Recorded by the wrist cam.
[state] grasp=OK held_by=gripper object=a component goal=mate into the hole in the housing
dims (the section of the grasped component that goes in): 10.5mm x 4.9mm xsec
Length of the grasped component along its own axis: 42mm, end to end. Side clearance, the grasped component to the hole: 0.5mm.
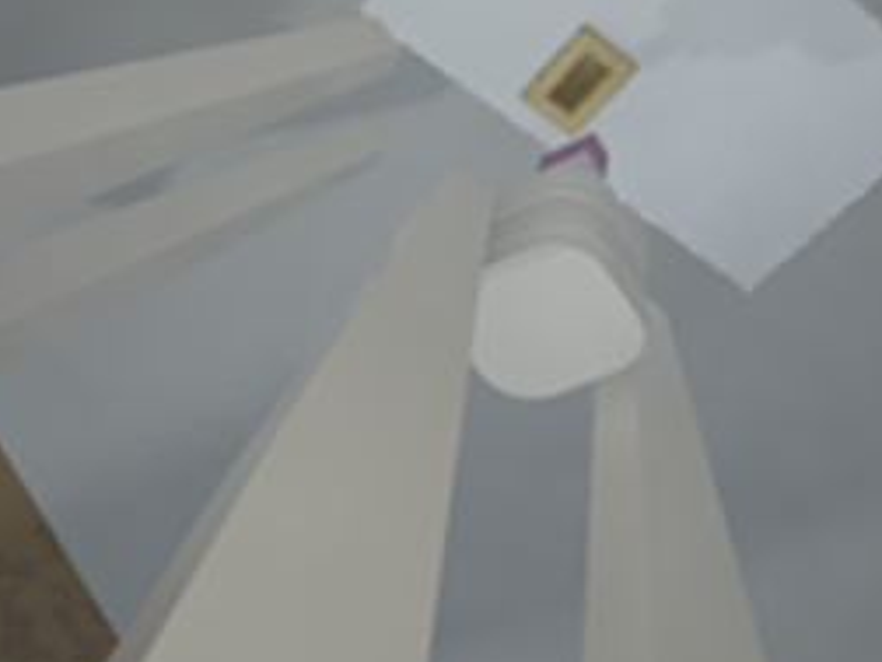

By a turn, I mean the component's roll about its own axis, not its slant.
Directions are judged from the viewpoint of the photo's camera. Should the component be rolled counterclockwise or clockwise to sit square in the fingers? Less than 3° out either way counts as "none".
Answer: Counterclockwise

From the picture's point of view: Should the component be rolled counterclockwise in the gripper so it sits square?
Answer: Yes

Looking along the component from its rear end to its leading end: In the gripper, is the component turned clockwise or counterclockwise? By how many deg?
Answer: Clockwise, 18°
